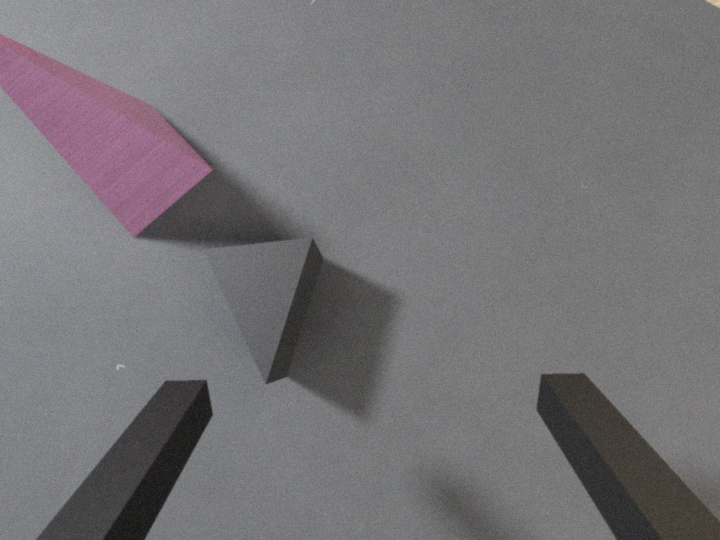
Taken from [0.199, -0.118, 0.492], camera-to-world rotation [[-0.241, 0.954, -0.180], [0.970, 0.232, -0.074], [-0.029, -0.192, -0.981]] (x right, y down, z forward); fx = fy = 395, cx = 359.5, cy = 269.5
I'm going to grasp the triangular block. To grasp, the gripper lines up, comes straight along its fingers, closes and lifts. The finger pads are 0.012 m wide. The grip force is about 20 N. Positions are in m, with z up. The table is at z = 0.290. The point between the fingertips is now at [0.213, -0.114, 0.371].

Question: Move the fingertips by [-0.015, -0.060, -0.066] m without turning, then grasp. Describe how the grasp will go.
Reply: It's held firmly, and lifts cleanly.
